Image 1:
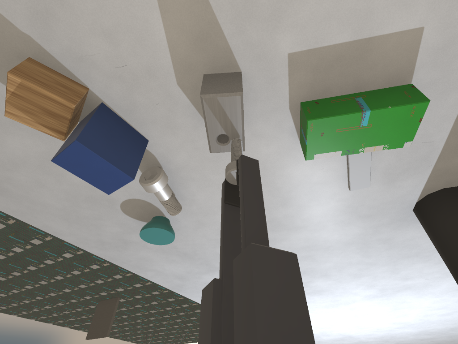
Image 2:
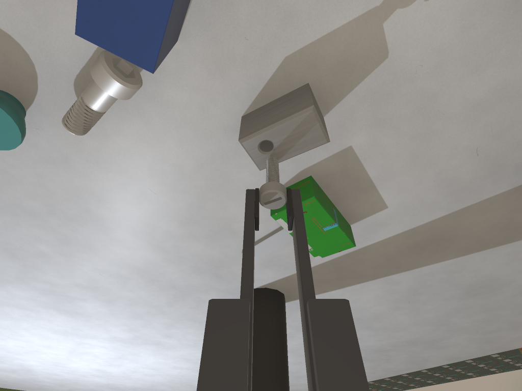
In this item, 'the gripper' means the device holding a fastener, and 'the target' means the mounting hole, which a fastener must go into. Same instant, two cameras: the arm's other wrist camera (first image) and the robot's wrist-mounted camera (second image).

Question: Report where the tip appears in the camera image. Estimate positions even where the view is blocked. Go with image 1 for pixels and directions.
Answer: (236, 142)

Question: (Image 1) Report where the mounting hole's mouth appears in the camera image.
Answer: (223, 139)

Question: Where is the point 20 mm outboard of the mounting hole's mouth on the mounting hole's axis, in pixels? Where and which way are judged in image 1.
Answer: (222, 158)

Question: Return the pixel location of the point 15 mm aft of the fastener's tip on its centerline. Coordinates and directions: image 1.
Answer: (237, 156)

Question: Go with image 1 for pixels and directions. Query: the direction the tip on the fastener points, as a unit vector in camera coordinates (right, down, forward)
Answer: [0.01, -0.72, 0.69]

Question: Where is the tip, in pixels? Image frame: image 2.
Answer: (272, 161)

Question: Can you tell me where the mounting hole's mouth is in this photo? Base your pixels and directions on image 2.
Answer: (266, 147)

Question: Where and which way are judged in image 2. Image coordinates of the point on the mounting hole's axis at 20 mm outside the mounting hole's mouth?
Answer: (266, 168)

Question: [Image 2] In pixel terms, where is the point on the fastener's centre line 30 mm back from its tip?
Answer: (272, 195)

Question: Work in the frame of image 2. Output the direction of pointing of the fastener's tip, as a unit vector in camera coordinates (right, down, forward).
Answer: [0.02, -0.71, 0.71]

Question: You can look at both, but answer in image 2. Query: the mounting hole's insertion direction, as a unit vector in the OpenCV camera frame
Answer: [0.02, -0.71, 0.71]

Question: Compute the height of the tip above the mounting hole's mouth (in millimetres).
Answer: 2 mm

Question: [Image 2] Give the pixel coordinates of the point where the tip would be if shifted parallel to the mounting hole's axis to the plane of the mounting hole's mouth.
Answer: (272, 159)

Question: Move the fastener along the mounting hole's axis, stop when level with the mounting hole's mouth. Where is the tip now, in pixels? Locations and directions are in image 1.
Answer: (236, 140)

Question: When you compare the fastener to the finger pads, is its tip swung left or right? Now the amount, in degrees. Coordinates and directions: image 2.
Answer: Right, 1°

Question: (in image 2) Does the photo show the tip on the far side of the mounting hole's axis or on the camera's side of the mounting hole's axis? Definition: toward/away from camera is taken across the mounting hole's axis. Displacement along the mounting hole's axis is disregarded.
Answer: Far side

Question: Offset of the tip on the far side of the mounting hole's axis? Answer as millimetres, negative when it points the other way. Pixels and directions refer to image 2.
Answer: +9

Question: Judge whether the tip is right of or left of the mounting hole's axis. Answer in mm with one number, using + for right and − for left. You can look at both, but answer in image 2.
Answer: +4

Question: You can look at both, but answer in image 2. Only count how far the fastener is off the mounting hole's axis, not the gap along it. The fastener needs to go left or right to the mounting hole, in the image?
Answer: Left
